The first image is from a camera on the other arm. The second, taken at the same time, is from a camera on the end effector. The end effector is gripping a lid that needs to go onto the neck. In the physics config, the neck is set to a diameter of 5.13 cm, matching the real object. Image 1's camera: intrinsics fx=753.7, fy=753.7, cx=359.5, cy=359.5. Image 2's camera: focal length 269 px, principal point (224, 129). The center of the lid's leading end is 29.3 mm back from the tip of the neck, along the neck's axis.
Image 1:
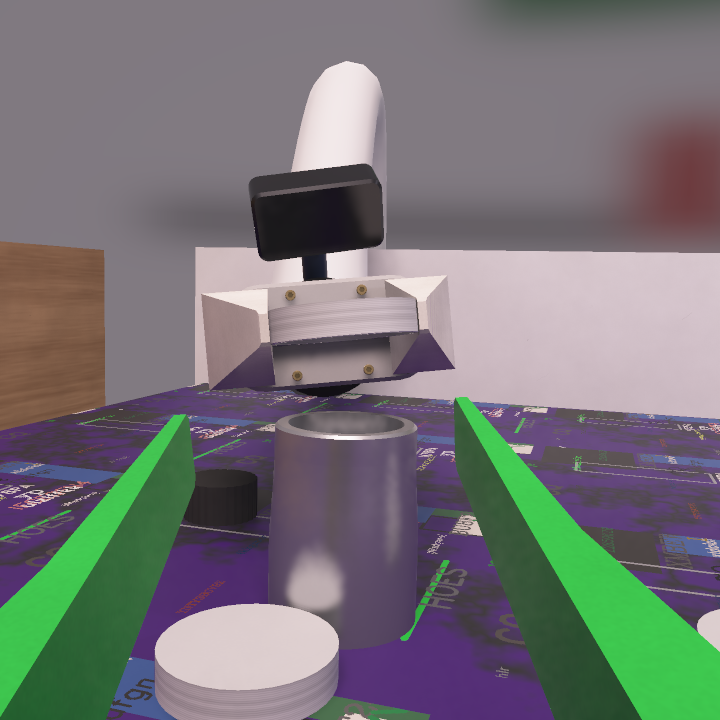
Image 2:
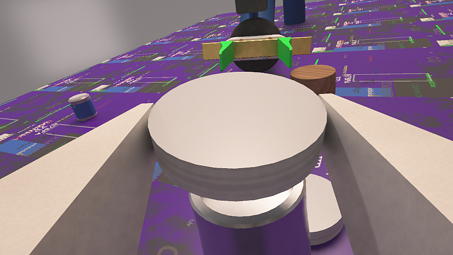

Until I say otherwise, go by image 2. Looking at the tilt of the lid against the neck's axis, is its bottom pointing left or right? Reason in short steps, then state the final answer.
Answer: Bottom at (236, 137)
10 mm back along its center line: (235, 113)
If it were straight, that would be at (232, 112)
The difference has a component of 2.9 px right
At about 3.07 px/mm, that's 2.9 / 3.07 = 0.9 mm
Its top leans asin(0.9 / 10) = 5° that way, so its bottom points left
Answer: left
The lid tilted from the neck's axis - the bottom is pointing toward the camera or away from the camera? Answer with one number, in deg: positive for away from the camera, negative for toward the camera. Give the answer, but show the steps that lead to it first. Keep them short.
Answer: If it were straight, the lid would be seen about 59° from end-on
It's seen about 52° from end-on
Its top leans 59 - 52 = 7° toward the camera, so its bottom points away from the camera
Answer: 7
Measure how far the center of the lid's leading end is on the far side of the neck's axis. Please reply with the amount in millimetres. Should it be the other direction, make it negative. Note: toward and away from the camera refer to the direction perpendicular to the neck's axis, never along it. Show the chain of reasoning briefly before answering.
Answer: Image 2: bottom at (236, 137), neck at (245, 179)
Image 1: bottom at (344, 338), neck at (346, 422)
Let g be the gap along the axis, d the offset away from image 2's camera, and s the offset to the right in image 2
s ≈ -0.5 mm
In image 2 it looks 14.3 mm out along the axis: 0.77 g + 0.64 d = 14.3
In image 1 it looks 31.2 mm out along the axis: 0.98 g - 0.18 d - 0.03 s = 31.2
Solving: g = 29.4 mm, d = -13.1 mm
Answer: -13.1
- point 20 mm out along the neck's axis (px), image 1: (347, 367)
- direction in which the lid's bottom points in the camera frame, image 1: [0.09, 1.00, 0.00]
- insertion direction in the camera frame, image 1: [-0.03, 0.99, 0.10]
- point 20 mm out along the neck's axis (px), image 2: (238, 141)
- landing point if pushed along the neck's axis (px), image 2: (247, 200)
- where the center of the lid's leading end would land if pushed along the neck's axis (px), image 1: (342, 416)
